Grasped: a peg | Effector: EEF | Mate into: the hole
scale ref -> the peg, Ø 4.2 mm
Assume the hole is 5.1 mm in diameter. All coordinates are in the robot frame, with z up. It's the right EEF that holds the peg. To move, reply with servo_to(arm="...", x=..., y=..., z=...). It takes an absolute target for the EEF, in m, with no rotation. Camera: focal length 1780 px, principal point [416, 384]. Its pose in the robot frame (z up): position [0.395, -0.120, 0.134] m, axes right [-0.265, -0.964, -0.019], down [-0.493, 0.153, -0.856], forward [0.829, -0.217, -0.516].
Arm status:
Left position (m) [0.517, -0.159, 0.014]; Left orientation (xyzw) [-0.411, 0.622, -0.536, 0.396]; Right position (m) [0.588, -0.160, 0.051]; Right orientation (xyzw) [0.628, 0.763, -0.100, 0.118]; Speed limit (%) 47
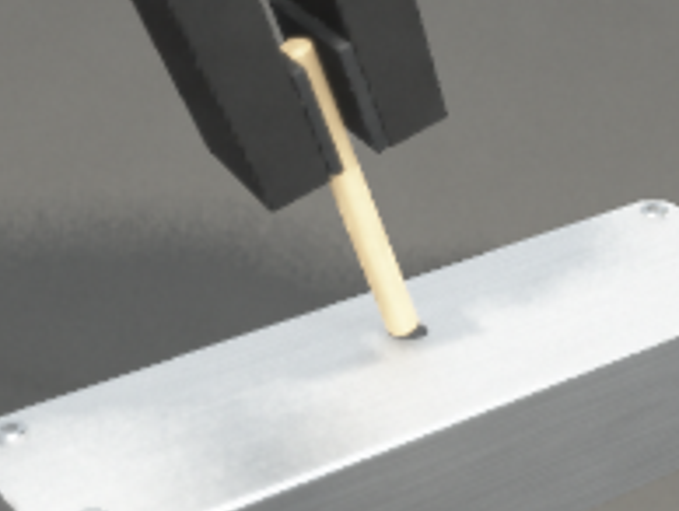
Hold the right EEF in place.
servo_to(arm="right", x=0.588, y=-0.160, z=0.051)
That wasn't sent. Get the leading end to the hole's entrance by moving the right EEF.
servo_to(arm="right", x=0.589, y=-0.161, z=0.050)
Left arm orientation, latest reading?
[-0.411, 0.622, -0.536, 0.396]
